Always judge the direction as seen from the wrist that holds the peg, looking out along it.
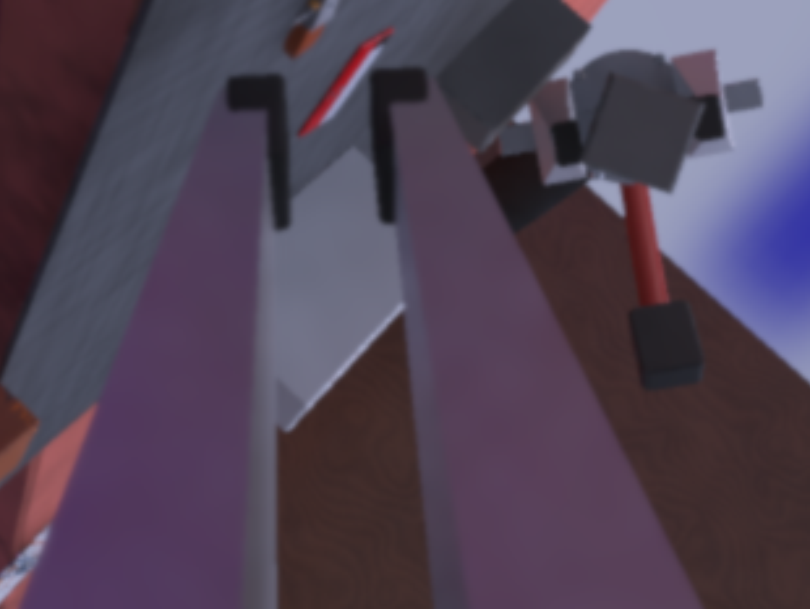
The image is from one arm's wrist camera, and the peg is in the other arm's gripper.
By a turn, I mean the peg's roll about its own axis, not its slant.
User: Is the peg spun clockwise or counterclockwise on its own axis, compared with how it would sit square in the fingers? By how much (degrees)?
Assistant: 29.8° counterclockwise
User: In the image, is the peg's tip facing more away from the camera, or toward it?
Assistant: toward
